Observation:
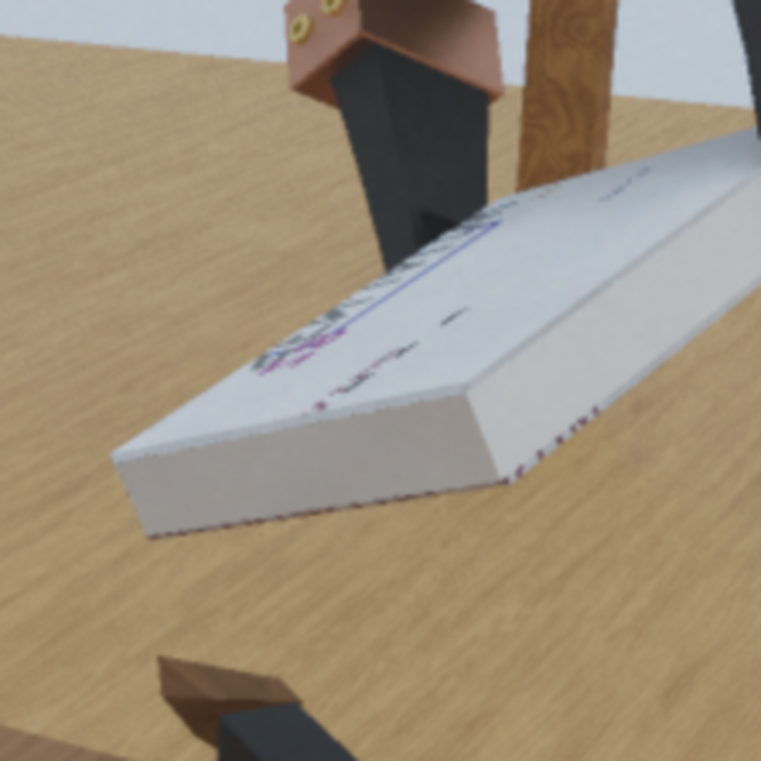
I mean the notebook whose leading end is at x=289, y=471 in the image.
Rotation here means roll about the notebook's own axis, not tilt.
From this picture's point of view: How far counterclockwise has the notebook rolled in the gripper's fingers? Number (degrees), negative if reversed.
-15.3
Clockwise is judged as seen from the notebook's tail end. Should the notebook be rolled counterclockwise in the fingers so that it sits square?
no
